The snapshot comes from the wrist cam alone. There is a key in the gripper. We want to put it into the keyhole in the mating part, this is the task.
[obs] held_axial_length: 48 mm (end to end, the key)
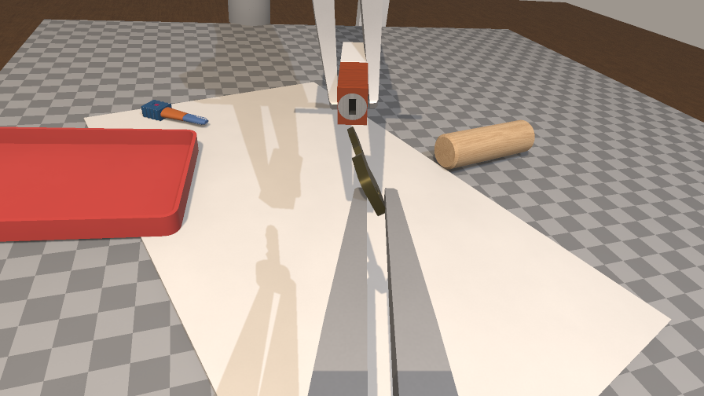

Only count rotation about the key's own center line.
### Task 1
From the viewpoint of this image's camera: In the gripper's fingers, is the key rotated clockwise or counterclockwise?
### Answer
Counterclockwise
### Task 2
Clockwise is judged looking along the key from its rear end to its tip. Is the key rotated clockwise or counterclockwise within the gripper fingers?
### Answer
Counterclockwise
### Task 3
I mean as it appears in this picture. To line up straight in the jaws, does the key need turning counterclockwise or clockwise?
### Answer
Clockwise
